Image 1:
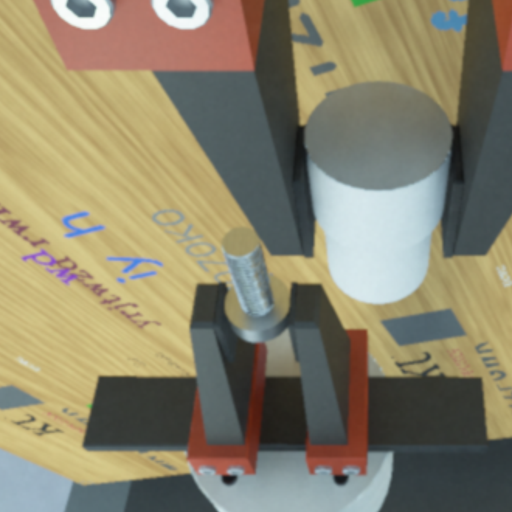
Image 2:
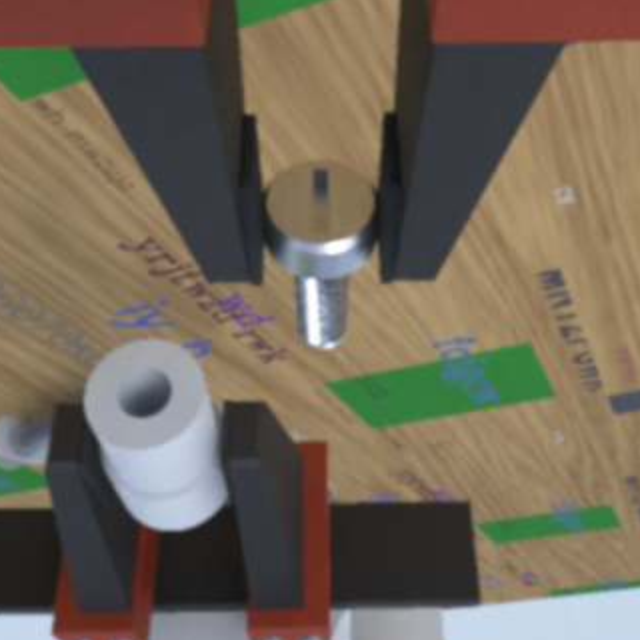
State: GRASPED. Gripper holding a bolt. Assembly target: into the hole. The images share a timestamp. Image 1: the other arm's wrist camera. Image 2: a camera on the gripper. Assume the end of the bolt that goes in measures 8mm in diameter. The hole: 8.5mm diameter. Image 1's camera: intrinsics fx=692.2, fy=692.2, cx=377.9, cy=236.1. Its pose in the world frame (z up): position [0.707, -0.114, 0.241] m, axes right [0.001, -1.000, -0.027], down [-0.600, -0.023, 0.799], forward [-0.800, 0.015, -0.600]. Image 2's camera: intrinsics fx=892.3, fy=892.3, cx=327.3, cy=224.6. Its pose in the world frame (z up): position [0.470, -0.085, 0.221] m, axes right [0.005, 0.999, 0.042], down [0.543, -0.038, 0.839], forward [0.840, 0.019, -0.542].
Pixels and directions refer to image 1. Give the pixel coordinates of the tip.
[240, 241]
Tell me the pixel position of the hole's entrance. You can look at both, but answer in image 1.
[378, 259]
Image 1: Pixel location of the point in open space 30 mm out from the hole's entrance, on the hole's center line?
[378, 331]
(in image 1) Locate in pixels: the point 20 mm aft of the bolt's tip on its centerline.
[254, 290]
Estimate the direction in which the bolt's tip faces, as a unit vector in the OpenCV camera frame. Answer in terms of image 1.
[0.01, -0.55, -0.83]
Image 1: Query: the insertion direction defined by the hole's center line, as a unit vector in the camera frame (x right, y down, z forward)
[0.00, -0.56, -0.83]
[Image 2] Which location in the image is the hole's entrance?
[144, 392]
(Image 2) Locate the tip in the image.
[322, 327]
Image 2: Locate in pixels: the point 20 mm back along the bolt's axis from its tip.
[321, 254]
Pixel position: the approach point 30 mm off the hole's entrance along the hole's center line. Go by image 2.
[104, 292]
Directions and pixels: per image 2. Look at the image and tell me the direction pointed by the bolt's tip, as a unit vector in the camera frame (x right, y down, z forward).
[0.00, 0.59, 0.81]
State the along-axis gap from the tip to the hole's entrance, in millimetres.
6
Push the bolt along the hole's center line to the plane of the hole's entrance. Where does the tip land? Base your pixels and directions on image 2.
[322, 344]
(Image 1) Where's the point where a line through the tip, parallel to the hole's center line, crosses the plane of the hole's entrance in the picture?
[235, 225]
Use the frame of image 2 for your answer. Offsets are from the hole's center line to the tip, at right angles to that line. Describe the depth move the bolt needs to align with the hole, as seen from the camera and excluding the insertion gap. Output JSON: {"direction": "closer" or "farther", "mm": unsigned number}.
{"direction": "closer", "mm": 1}
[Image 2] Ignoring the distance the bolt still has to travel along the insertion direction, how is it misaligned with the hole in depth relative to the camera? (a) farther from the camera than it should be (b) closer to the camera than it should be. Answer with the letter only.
a
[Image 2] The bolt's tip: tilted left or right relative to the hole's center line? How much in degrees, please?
0.5° left
